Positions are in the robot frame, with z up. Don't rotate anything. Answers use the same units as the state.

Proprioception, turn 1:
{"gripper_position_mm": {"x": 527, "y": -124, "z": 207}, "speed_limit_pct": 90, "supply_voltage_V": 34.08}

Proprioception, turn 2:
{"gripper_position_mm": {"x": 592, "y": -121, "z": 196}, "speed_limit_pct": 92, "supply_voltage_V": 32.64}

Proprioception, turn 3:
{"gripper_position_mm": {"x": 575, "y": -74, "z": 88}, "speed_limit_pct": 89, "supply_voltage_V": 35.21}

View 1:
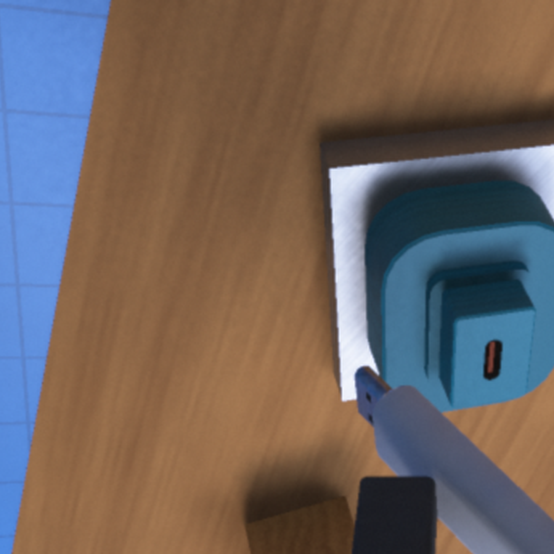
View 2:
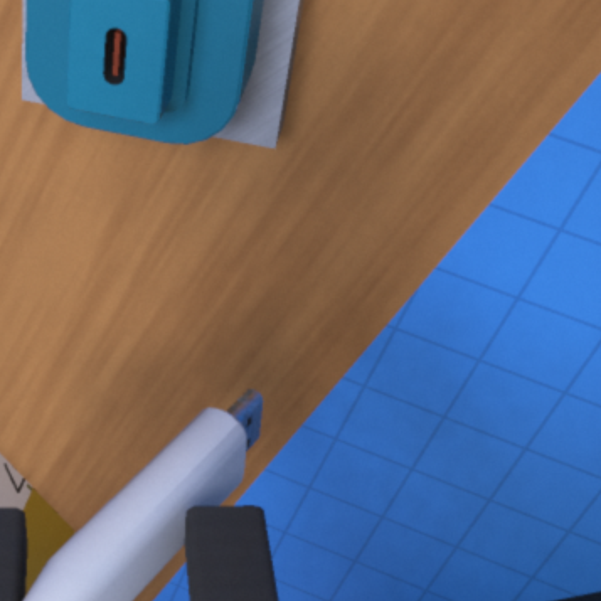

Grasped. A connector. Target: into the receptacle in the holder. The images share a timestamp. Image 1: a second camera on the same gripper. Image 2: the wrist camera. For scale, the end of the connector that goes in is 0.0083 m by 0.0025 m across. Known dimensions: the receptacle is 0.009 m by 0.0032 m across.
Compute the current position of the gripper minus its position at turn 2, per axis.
{"x": -17, "y": 47, "z": -108}
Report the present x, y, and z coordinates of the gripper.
{"x": 575, "y": -74, "z": 88}
